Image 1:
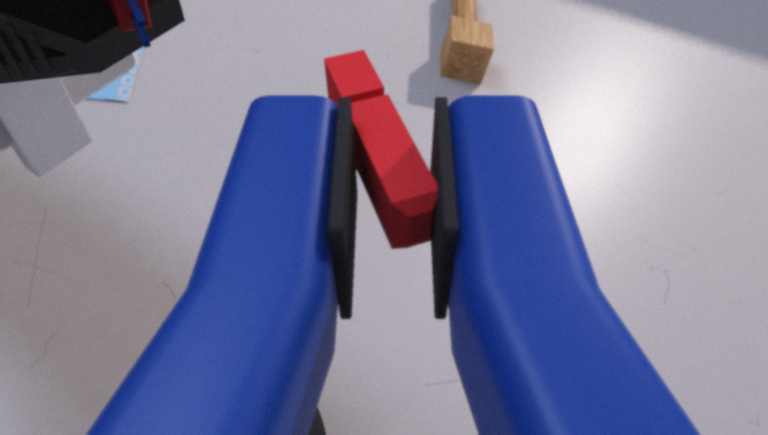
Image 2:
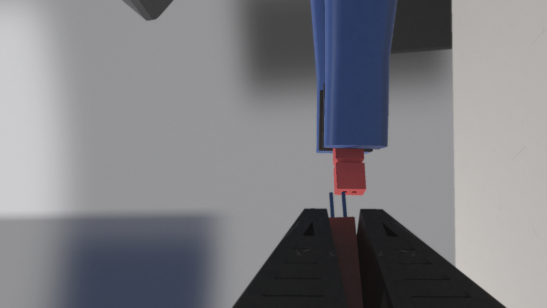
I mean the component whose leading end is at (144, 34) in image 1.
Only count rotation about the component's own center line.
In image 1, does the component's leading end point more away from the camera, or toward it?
Toward

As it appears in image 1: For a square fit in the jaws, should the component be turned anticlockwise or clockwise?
Anticlockwise
